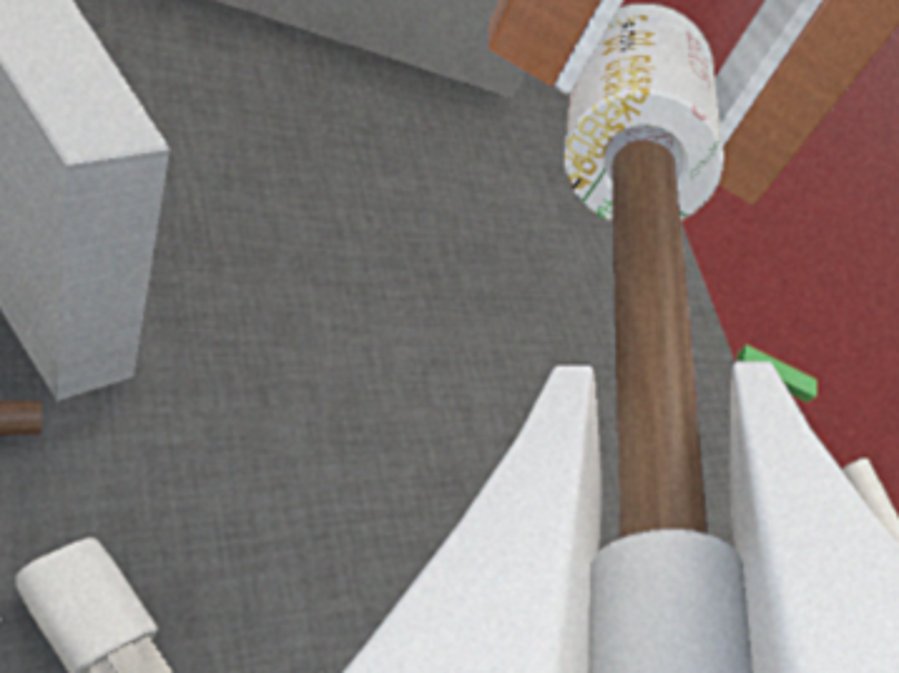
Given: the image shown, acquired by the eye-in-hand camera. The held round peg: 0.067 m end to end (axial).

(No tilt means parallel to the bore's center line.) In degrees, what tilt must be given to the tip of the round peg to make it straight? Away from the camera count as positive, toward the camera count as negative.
+6°

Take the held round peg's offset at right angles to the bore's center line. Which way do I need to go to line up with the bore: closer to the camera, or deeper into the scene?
Deeper into the scene.

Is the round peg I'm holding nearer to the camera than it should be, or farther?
It's nearer than it should be.

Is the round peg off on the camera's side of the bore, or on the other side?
the camera's side

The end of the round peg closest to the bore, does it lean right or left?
It leans left.

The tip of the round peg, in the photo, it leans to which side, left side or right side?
left

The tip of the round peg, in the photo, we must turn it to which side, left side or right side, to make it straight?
right
